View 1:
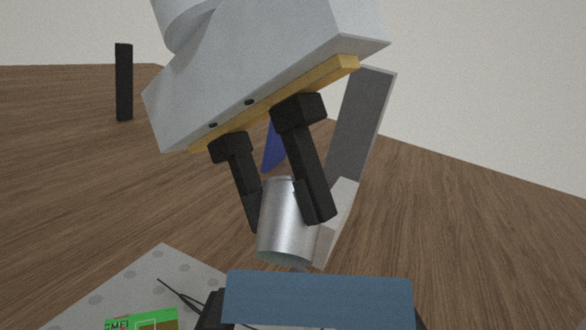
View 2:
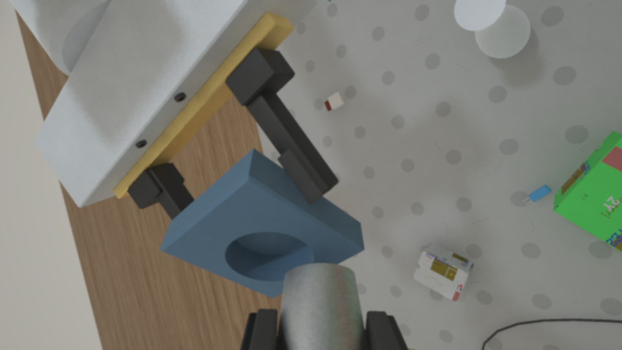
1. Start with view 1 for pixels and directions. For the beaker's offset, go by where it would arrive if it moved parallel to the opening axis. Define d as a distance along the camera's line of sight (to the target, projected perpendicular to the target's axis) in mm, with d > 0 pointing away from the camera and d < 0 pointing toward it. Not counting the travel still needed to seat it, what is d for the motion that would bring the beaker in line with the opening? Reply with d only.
-15.5

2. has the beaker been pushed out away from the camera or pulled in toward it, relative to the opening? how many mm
pushed out away from the camera, 15.5 mm

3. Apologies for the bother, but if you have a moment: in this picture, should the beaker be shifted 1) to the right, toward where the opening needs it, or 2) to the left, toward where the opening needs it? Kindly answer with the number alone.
1

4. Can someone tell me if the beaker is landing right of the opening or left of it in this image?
It's landing left of it.

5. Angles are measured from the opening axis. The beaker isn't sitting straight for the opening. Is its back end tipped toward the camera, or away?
Away

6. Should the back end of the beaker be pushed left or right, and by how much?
Left, 6°
